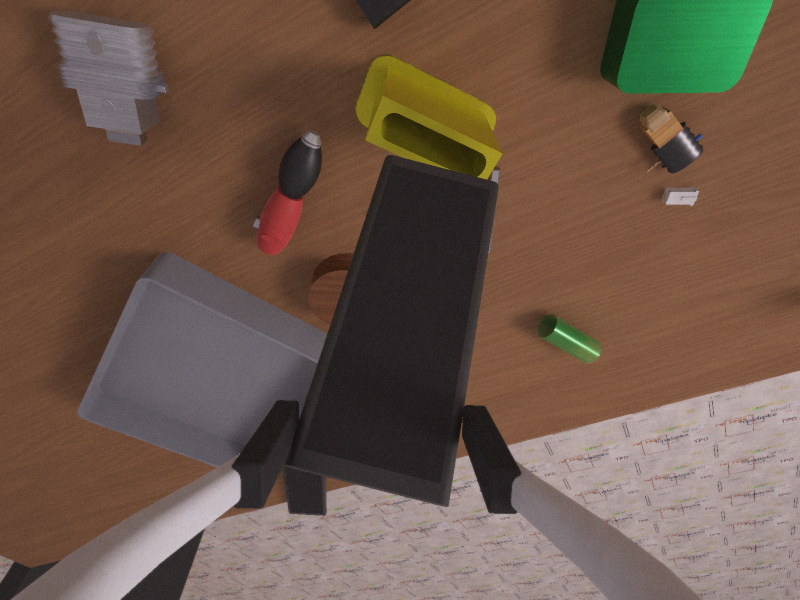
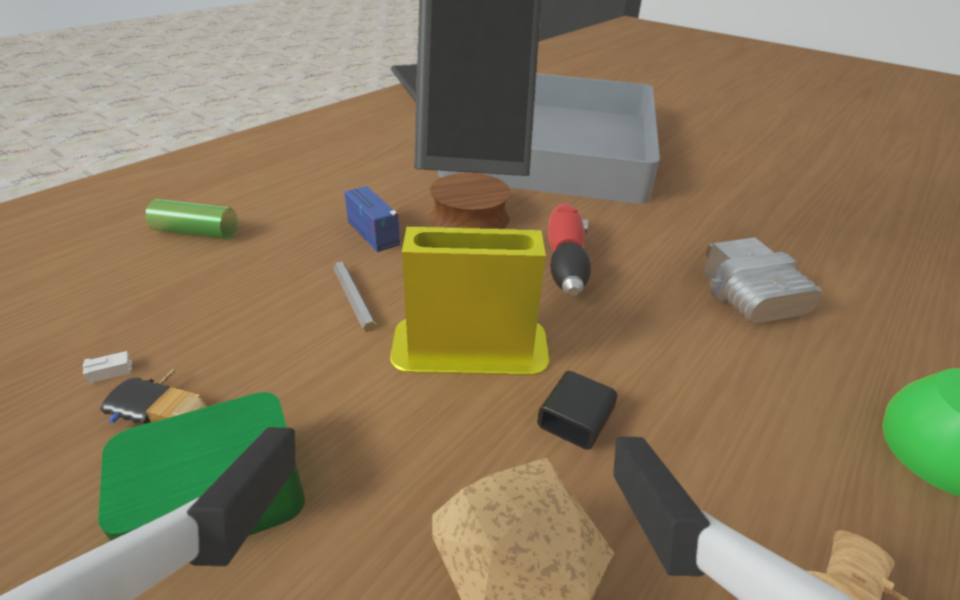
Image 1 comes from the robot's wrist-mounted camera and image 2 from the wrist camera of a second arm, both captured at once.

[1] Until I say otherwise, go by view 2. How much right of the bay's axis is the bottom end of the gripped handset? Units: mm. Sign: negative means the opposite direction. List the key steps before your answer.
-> Tip at [473, 172], bay at [474, 240]
Gap along the axis ≈ 31.8 mm
Pushed straight in, it lands at [471, 241]
Its miss has a component of 2.9 px left
Scale that way ≈ 2.33 px/mm
Offset = 2.9 / 2.33 = 1.2 mm
Answer: -1.2
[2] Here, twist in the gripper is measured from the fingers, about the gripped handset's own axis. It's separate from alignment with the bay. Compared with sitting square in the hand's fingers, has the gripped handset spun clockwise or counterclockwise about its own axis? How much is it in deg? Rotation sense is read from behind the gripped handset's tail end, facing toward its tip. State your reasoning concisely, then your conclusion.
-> Across its tip, its midline runs from [414, 168] to [528, 175]
Square in the fingers, that would run from [415, 168] to [526, 175]
So it's rolled about 5° clockwise
Answer: Clockwise, 5°
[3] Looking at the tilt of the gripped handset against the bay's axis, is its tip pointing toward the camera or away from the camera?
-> Toward
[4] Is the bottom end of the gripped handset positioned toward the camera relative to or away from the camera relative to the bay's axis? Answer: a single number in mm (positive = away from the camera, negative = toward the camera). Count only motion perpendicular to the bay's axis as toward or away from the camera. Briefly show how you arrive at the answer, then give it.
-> View 2: tip at [473, 172], bay at [474, 240]
View 1: tip at [441, 174], bay at [434, 147]
Let g be the gap along the axis, d the offset away from view 2's camera, and s the offset to the right in view 2
s ≈ -1.3 mm
In view 2 it looks 26.8 mm out along the axis: 0.85 g + 0.52 d = 26.8
In view 1 it looks 10.8 mm out along the axis: 0.33 g + 0.77 d - 0.54 s = 10.8
Solving: g = 31.9 mm, d = -0.5 mm
Answer: -0.5
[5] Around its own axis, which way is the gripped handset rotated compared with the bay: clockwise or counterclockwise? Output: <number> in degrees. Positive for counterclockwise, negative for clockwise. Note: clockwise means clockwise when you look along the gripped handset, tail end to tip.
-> +14
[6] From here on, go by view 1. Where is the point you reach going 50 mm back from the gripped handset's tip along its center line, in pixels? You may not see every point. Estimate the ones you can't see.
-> [415, 280]
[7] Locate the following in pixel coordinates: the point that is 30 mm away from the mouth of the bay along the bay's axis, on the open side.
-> [437, 172]
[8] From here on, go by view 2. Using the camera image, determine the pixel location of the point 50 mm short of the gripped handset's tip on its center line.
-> [479, 37]
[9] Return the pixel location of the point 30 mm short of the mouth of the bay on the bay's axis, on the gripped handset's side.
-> [476, 176]
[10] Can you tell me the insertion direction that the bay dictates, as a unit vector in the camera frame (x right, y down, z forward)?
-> [-0.03, 0.79, 0.61]
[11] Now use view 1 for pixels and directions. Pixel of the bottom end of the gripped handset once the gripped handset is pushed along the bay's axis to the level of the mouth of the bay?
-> [437, 147]
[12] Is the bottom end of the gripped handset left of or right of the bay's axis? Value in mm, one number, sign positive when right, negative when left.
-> +1.3
